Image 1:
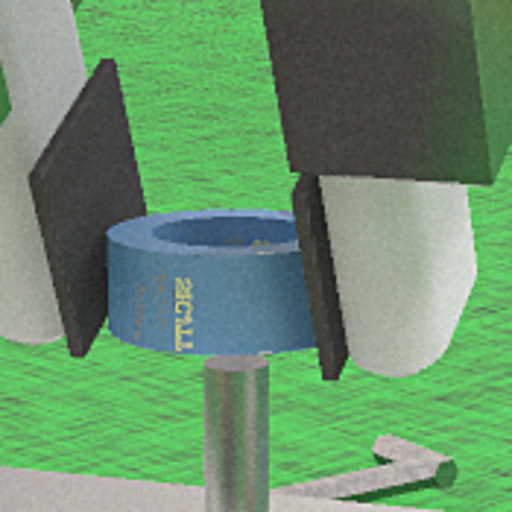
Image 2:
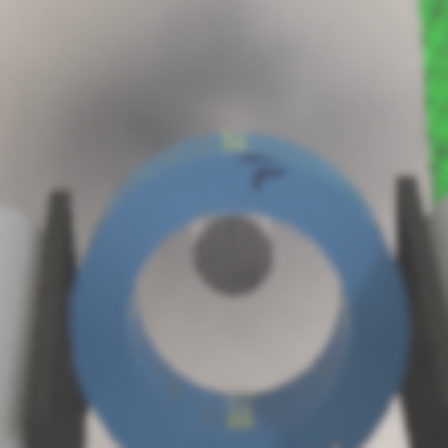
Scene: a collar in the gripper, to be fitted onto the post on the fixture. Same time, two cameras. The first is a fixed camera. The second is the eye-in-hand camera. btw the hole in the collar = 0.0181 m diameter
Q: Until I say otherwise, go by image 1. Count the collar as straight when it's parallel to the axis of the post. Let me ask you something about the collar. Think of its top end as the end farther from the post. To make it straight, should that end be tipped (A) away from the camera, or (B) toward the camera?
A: B

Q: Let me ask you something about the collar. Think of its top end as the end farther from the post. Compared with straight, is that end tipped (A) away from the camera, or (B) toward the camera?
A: A

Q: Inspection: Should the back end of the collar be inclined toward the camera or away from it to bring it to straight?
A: The back end should be inclined 2.2° toward the camera.

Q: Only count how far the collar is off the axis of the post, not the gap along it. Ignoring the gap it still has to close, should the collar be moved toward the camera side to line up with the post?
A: No
